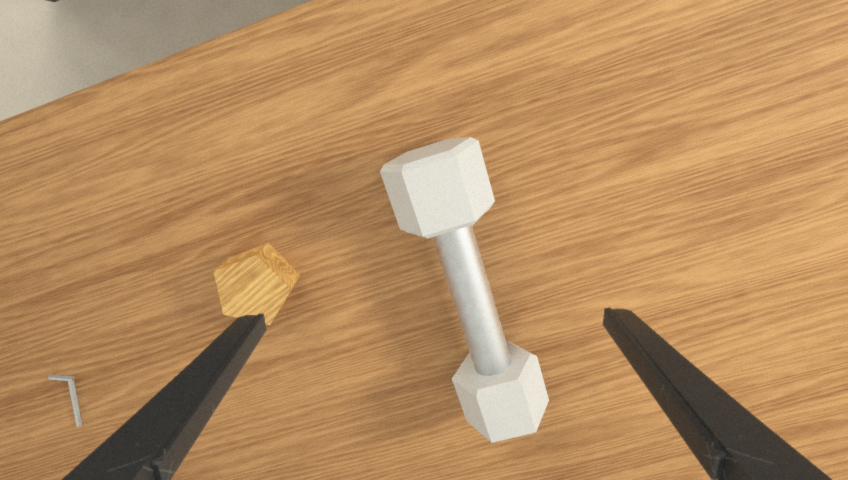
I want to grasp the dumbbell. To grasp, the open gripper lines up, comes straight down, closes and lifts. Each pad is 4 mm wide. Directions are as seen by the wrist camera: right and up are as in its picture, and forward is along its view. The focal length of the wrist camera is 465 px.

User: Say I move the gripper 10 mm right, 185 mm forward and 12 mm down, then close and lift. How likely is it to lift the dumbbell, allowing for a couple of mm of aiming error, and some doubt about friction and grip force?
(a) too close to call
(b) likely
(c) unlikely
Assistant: a

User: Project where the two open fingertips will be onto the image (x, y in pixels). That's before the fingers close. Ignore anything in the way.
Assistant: (386, 287) and (502, 285)
